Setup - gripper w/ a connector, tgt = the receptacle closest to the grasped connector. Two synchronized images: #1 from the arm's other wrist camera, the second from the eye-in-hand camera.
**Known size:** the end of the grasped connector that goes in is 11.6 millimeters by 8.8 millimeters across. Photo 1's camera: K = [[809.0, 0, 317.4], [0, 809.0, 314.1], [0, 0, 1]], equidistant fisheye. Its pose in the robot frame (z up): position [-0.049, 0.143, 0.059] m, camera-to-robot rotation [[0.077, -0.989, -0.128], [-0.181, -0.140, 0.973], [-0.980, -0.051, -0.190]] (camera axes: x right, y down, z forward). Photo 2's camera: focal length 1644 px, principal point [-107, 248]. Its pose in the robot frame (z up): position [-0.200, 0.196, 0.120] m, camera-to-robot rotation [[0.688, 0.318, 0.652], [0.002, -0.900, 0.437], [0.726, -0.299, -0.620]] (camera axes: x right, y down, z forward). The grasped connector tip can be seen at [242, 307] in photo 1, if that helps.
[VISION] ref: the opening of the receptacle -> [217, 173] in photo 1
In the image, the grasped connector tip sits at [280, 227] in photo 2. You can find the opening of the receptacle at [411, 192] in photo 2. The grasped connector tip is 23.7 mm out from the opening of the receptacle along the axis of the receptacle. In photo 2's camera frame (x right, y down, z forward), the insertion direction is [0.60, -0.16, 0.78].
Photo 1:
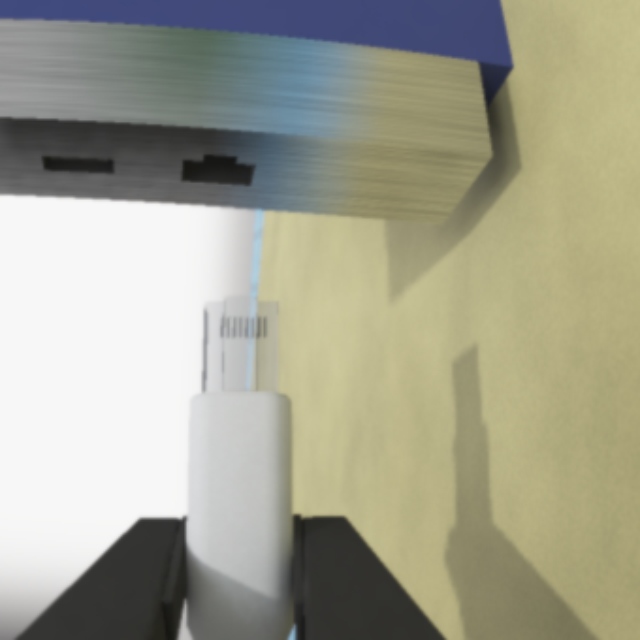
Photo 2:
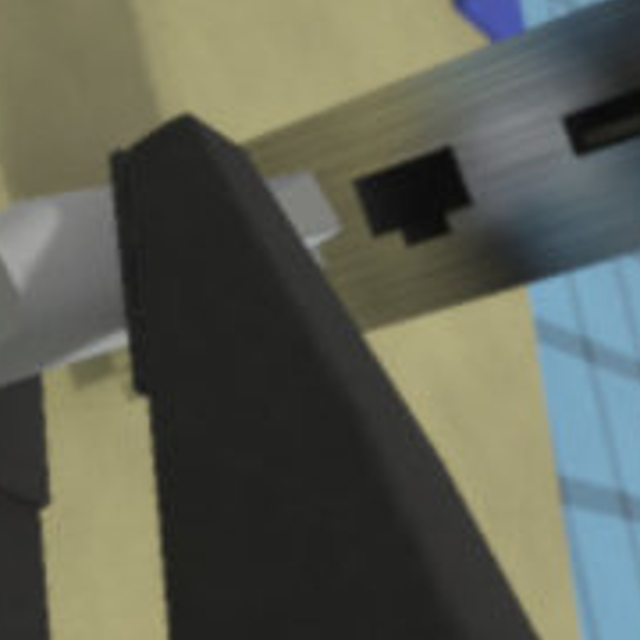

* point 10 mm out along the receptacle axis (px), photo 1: [215, 225]
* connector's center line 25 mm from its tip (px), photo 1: [240, 464]
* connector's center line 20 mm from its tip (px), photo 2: [185, 251]
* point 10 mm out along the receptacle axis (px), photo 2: [377, 204]
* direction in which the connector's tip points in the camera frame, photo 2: [0.62, -0.12, 0.78]
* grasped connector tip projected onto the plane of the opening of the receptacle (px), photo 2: [368, 196]
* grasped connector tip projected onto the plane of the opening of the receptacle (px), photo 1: [245, 178]

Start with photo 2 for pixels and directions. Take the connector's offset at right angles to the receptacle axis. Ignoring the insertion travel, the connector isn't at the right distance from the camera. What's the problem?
It's too far from the camera.

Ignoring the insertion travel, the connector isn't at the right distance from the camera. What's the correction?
Bring it closer to the camera.

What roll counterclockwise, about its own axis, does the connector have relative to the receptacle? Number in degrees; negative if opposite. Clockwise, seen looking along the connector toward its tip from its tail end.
+10

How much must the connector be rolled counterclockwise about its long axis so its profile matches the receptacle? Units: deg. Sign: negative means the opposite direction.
-10

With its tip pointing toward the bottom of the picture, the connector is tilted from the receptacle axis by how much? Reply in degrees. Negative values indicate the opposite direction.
+2

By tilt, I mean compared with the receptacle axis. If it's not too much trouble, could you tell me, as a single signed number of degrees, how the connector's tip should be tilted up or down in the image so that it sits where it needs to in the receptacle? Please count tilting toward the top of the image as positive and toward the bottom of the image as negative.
+2°

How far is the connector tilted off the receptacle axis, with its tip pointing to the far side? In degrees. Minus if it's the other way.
0

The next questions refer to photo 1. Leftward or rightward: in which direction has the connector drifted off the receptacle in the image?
Rightward

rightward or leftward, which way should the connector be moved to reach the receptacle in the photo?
leftward
